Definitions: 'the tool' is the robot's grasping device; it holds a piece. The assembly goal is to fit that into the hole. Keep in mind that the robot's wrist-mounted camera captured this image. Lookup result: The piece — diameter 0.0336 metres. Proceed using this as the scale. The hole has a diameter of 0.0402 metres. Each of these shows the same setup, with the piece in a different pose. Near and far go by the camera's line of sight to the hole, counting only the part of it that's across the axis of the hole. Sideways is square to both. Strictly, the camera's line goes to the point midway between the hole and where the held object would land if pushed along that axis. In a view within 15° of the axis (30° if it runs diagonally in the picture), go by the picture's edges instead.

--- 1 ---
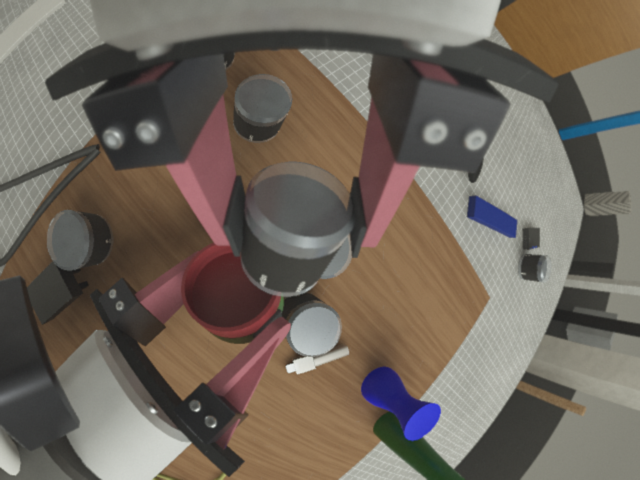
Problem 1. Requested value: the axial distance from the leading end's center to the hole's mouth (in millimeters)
6 mm

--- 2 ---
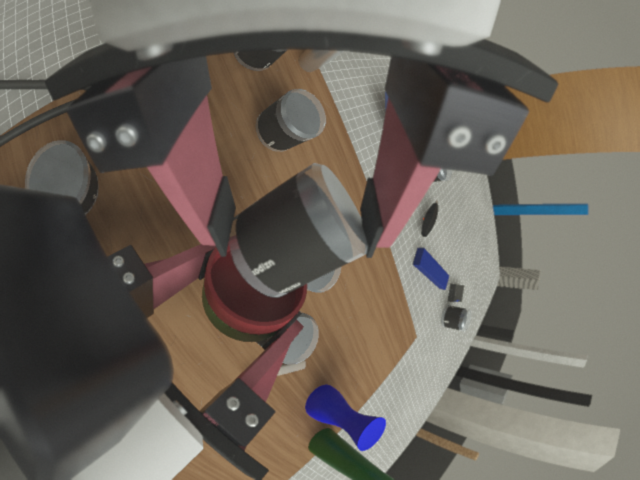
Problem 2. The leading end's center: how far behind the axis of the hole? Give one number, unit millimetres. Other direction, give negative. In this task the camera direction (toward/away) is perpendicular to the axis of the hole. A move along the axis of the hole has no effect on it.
-1
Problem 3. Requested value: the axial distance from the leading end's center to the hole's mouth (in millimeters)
13 mm

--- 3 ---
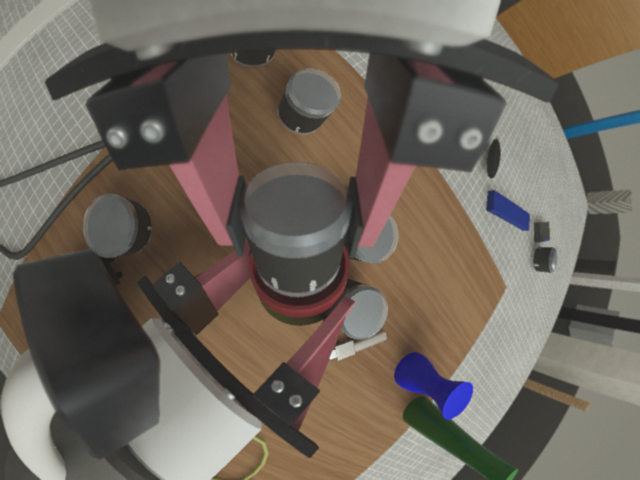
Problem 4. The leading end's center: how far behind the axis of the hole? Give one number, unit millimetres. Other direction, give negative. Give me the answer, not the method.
-2
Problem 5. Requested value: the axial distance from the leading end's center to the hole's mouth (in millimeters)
6 mm

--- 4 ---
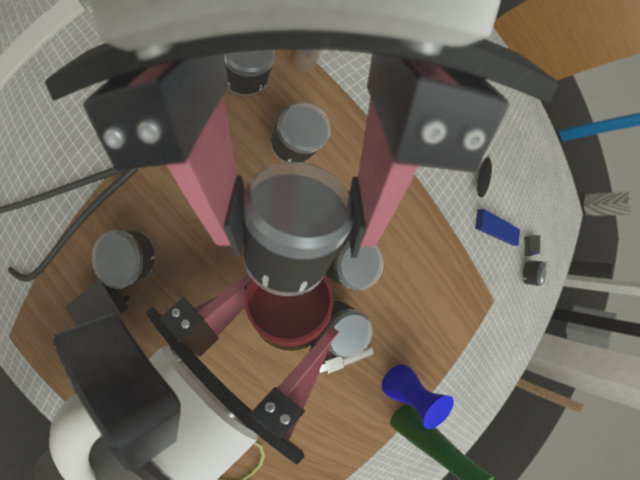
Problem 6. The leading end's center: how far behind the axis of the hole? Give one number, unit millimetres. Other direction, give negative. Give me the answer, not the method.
6
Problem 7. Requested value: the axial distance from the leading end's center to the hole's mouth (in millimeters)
28 mm

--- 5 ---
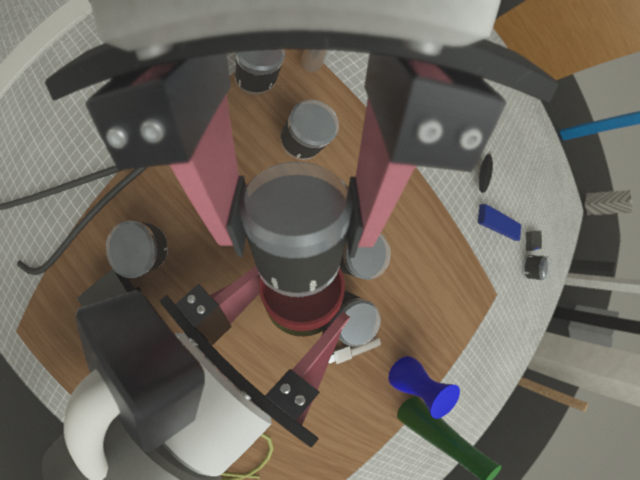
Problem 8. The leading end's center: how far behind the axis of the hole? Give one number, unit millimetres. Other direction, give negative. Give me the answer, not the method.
-2
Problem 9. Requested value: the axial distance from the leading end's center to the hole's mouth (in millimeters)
29 mm

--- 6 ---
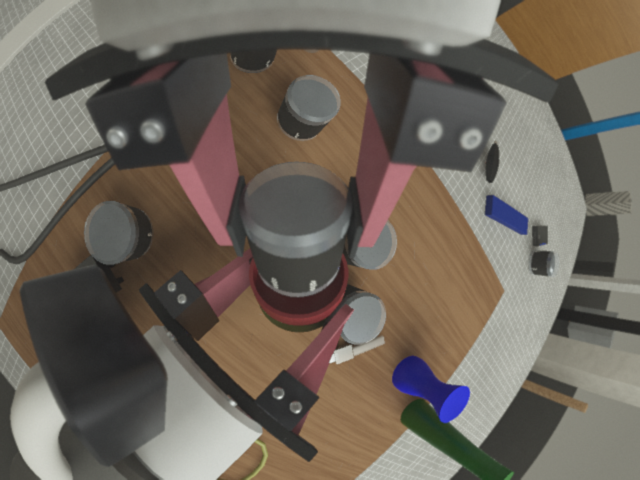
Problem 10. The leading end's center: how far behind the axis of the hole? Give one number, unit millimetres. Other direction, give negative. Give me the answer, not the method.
0
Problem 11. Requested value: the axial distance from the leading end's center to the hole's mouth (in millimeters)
9 mm

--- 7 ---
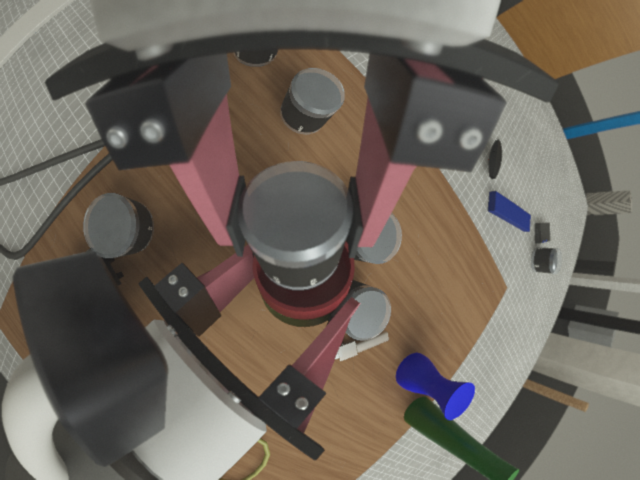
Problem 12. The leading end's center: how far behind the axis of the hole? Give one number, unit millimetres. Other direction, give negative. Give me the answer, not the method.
3
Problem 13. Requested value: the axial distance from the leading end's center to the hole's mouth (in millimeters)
6 mm

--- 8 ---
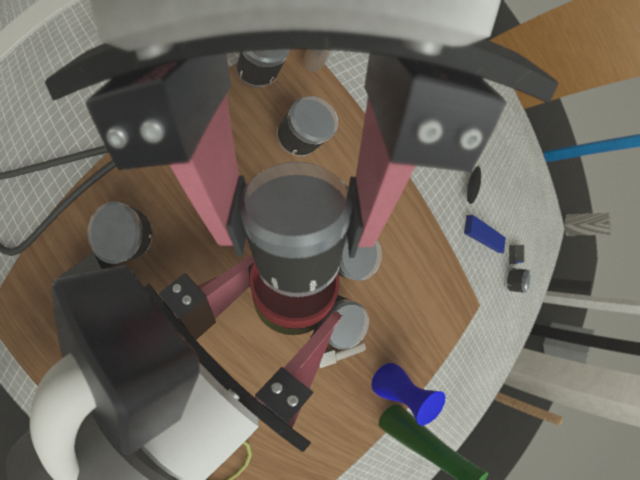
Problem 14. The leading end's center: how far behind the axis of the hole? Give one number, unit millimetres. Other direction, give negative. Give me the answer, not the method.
-3
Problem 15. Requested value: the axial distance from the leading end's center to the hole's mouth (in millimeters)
22 mm
